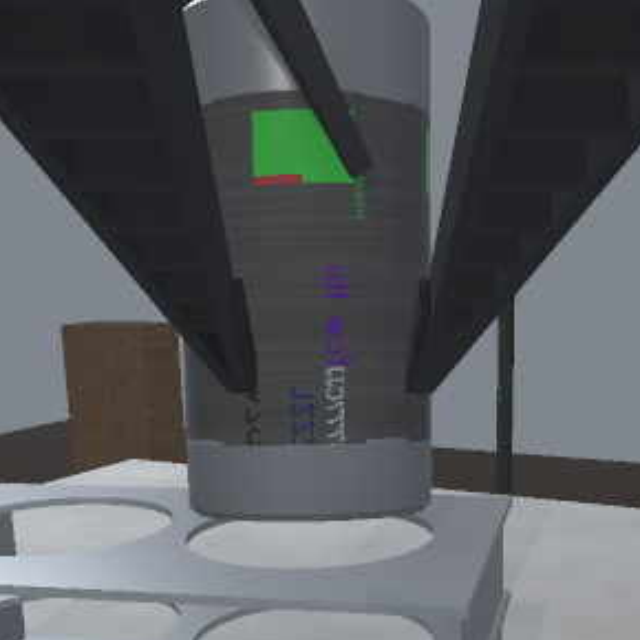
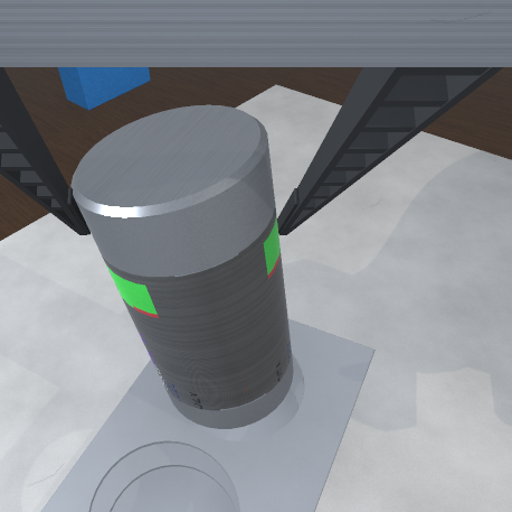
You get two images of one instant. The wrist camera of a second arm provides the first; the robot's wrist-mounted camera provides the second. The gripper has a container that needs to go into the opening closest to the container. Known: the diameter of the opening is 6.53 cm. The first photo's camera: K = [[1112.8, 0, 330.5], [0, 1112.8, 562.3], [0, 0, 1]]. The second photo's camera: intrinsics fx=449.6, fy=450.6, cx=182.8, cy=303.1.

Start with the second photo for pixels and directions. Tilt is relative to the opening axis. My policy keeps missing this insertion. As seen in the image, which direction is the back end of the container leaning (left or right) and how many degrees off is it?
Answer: Left, 8 degrees
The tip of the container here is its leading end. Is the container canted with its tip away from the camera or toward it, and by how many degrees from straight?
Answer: Tip toward the camera, 3°
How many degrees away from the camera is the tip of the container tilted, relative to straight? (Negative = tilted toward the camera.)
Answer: -3°
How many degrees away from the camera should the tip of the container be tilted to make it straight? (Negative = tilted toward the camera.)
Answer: 3°
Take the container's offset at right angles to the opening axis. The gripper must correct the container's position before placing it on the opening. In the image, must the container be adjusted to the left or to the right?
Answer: To the right
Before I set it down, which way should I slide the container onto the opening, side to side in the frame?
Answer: Right
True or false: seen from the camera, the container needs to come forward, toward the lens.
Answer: True
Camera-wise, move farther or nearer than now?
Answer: Nearer
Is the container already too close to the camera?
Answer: No
